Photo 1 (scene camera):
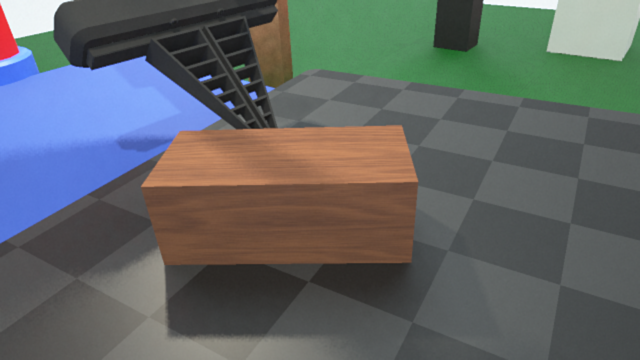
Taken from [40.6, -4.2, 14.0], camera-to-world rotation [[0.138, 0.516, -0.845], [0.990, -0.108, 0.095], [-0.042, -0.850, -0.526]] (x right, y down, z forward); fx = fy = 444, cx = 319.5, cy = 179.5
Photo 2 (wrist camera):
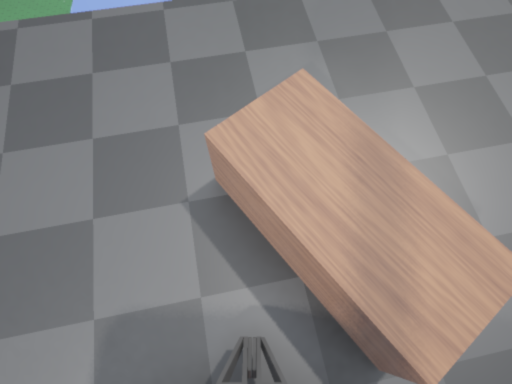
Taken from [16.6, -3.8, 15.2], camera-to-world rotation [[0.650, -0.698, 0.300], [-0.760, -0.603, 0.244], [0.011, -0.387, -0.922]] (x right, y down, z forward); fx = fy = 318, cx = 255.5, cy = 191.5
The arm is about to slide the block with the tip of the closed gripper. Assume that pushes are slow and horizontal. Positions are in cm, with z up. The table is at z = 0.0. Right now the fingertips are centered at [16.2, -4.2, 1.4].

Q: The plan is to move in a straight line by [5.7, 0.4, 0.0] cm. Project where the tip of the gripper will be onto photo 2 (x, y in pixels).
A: [327, 229]

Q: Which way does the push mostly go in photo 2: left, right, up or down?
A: up

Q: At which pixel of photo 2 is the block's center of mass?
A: [339, 215]

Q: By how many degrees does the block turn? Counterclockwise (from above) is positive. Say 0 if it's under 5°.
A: 0

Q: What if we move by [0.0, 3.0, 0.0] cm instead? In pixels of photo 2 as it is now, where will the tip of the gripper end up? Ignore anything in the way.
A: [196, 288]

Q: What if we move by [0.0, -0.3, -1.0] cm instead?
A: [256, 344]
